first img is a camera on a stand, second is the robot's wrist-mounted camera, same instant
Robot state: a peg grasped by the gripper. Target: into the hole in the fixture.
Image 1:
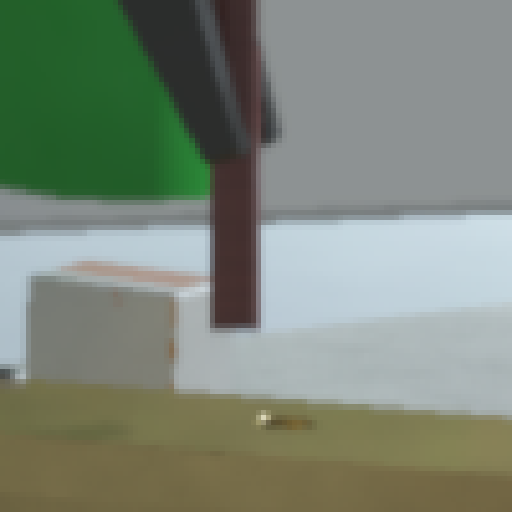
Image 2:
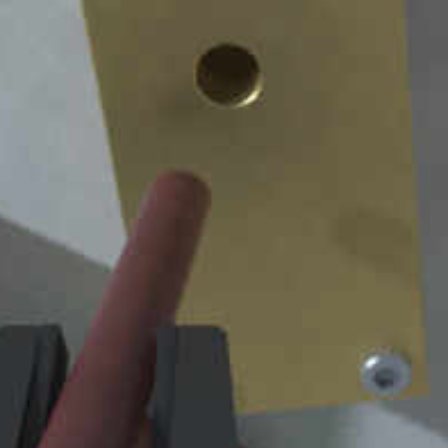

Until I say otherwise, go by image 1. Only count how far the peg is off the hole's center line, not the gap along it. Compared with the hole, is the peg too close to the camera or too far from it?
Too far
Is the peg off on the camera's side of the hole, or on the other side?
the other side
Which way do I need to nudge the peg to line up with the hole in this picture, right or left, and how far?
Right, 7.8 mm
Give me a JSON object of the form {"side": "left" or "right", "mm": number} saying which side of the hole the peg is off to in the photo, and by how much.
{"side": "left", "mm": 7.8}
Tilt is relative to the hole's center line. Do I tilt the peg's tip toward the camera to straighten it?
No.
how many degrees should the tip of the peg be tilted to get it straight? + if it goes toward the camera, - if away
-8°
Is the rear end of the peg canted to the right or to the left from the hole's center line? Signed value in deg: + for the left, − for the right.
+2
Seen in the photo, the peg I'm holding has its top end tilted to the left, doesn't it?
Yes
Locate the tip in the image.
(234, 329)
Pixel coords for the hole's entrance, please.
(287, 422)
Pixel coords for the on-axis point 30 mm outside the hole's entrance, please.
(297, 202)
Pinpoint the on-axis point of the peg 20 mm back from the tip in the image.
(234, 182)
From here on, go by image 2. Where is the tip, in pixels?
(179, 198)
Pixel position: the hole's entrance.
(227, 76)
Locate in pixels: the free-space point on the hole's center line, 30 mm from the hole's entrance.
(217, 204)
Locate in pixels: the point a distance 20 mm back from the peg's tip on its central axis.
(134, 321)
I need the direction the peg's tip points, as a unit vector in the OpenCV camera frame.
[0.12, -0.45, 0.88]
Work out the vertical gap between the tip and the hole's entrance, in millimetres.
11.1
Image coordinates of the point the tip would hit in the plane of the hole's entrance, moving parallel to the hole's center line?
(186, 152)
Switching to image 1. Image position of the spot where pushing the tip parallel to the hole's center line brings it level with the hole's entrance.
(231, 408)
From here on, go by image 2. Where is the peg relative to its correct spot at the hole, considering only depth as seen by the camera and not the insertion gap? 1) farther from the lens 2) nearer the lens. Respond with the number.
1
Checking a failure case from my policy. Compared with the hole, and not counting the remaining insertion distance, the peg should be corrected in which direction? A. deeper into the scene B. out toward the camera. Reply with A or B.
B
